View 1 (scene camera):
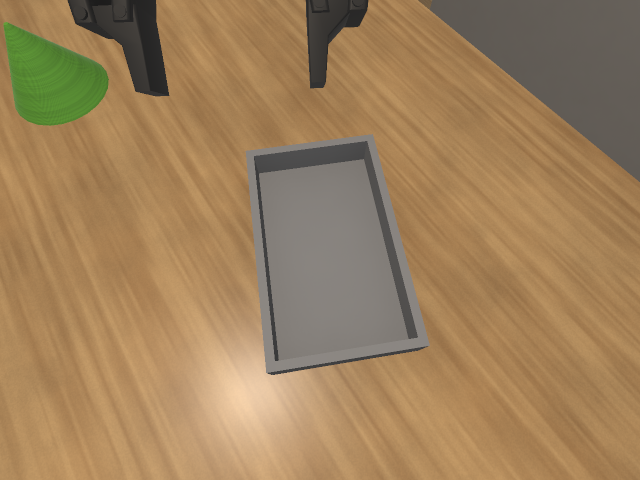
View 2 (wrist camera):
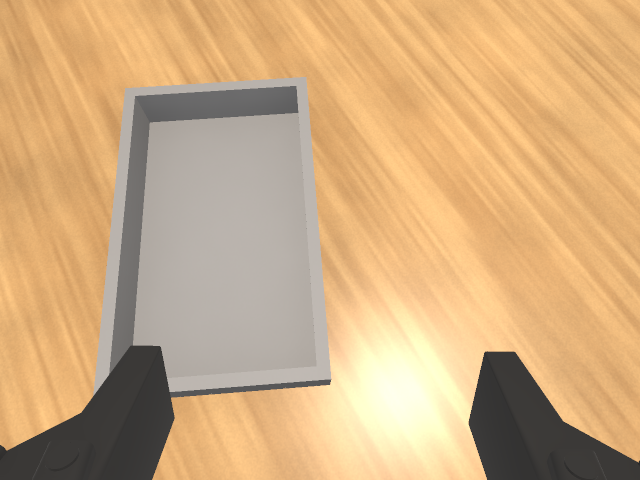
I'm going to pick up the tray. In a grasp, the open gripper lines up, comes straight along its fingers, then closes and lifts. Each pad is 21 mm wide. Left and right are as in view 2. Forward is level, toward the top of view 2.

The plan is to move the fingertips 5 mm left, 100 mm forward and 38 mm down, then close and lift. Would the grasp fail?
No.

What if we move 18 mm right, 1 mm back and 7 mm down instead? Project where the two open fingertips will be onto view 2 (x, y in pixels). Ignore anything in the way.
[256, 392] and [548, 397]

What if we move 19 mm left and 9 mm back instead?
[74, 428] and [391, 433]
